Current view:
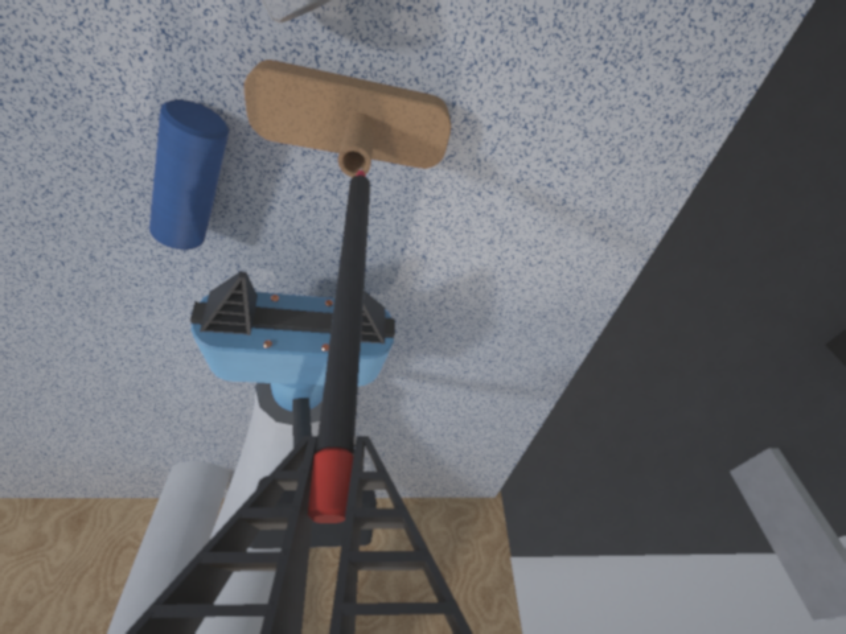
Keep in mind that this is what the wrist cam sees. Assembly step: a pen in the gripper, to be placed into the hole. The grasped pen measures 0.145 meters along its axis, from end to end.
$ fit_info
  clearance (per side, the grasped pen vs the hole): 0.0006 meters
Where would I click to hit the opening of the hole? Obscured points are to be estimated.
(354, 162)
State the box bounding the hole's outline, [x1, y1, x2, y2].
[342, 151, 365, 173]
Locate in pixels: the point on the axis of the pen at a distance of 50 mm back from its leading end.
(355, 240)
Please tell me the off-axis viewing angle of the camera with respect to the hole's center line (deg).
26.7°
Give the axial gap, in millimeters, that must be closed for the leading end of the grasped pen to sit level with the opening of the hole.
2.3 mm
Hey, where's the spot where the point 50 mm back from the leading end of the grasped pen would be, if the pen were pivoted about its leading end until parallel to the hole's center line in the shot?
(351, 234)
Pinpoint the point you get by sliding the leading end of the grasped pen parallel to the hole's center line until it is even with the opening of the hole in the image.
(362, 166)
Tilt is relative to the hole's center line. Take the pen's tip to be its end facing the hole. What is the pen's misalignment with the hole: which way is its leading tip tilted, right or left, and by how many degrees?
Left, 2.0 degrees
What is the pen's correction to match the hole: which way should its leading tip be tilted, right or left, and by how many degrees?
Right, 2.0 degrees
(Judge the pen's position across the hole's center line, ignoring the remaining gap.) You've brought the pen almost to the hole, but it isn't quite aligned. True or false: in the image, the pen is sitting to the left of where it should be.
False
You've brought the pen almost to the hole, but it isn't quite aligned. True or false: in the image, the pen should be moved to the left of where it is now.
True
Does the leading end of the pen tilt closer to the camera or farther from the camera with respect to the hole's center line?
Closer
